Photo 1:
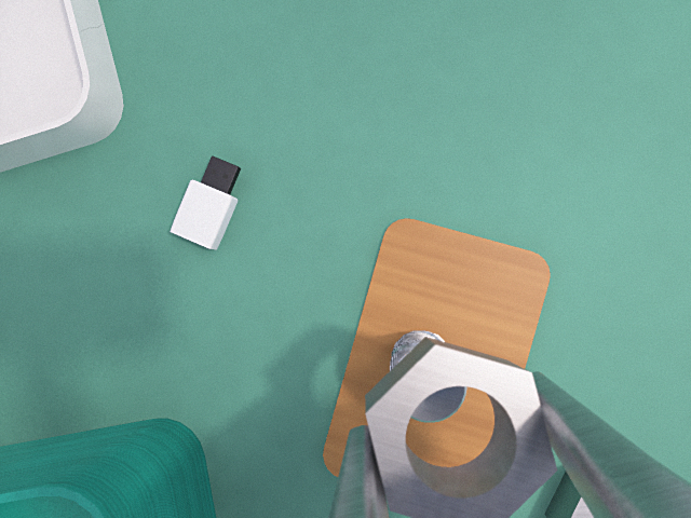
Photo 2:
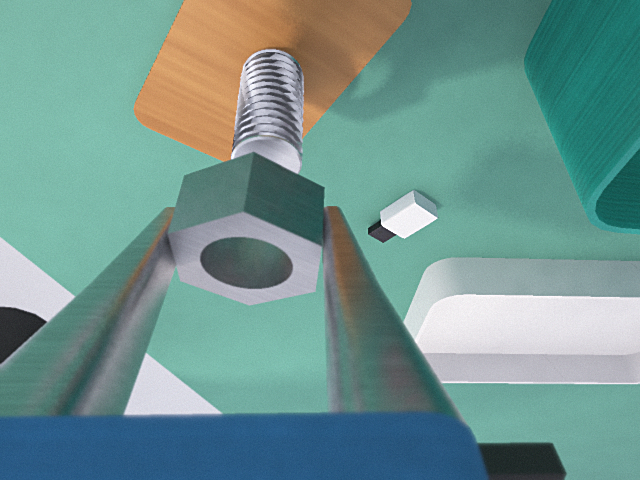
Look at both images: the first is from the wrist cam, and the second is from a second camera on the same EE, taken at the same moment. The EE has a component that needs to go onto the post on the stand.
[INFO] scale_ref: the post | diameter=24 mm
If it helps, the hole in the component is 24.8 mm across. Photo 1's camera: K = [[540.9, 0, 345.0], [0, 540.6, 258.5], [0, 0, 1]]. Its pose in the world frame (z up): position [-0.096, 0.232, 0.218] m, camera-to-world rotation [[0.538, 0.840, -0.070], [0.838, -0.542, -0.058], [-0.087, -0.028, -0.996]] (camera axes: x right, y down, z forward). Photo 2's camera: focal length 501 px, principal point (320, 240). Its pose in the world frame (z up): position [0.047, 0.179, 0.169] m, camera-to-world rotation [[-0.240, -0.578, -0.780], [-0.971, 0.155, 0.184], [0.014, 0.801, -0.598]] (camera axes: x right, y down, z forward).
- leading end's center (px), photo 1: (446, 419)
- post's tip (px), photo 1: (428, 385)
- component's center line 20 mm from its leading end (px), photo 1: (460, 441)
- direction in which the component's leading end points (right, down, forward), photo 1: [0.03, 0.05, 1.00]
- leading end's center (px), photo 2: (255, 206)
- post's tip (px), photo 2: (266, 164)
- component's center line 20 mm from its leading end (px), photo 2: (246, 263)
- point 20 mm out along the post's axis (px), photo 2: (263, 211)
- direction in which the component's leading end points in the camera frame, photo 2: [0.04, -0.80, 0.60]
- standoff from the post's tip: 22.4 mm
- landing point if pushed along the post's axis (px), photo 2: (260, 153)
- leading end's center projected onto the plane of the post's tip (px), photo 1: (439, 399)
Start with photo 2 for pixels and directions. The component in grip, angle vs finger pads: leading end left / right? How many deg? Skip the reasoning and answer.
right, 3°
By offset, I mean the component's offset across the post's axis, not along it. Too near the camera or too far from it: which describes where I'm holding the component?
Too near the camera.
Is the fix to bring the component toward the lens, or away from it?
Away from the lens, 4.7 mm.
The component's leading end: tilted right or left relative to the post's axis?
right
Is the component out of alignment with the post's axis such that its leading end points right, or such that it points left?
right
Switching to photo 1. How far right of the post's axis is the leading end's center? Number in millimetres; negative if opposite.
3.1
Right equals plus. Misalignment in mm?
3.1 mm
